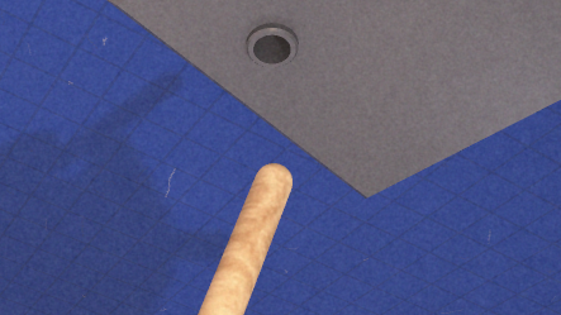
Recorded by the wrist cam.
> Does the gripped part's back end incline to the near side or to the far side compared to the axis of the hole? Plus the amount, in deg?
0°
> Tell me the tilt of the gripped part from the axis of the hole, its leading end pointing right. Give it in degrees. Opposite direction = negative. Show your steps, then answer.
Leading end at (279, 168)
20 mm back along its center line: (238, 271)
If it were straight, that would be at (274, 276)
The difference has a component of 36.7 px left
At about 7.16 px/mm, that's 36.7 / 7.16 = 5.1 mm
Its back end leans asin(5.1 / 20) = 15° that way, so its leading end points right
So: 15
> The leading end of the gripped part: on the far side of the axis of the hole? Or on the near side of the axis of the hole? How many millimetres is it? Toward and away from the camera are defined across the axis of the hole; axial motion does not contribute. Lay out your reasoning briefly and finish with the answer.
Leading end at (279, 168), hole at (271, 49)
Gap along the axis ≈ 29.3 mm
Pushed straight in, it lands at (284, 42)
Its miss has a component of 7.8 px to the near side
Scale that way ≈ 4.41 px/mm
Offset = 7.8 / 4.41 = 1.8 mm
So: near side, 1.8 mm
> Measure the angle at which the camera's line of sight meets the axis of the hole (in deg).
41°
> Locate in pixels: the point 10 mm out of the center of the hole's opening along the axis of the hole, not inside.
(269, 89)
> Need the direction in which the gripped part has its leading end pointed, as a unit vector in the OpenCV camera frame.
[0.35, -0.76, 0.55]
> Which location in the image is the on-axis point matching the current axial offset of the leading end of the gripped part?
(265, 175)
